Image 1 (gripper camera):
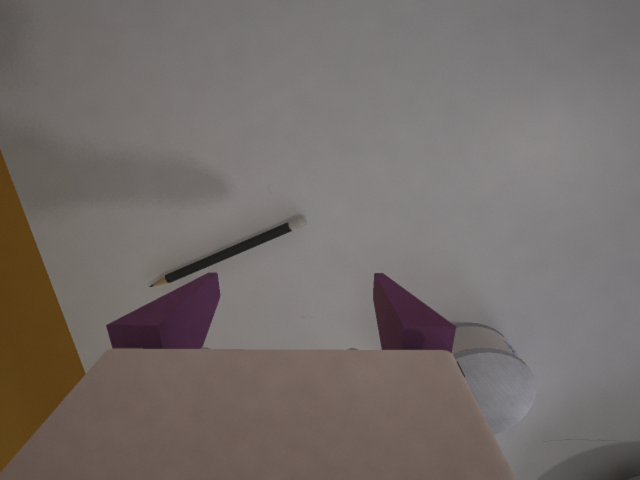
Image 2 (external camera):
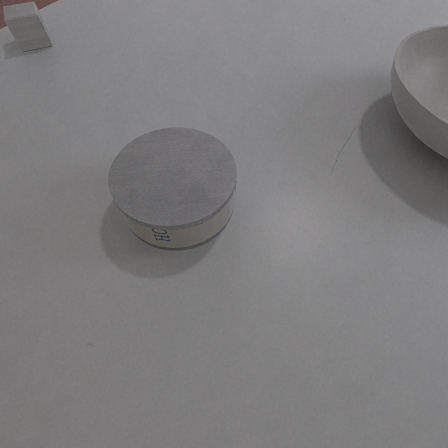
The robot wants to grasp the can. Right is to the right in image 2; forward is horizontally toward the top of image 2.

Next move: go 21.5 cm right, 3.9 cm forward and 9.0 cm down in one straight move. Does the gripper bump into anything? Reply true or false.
true
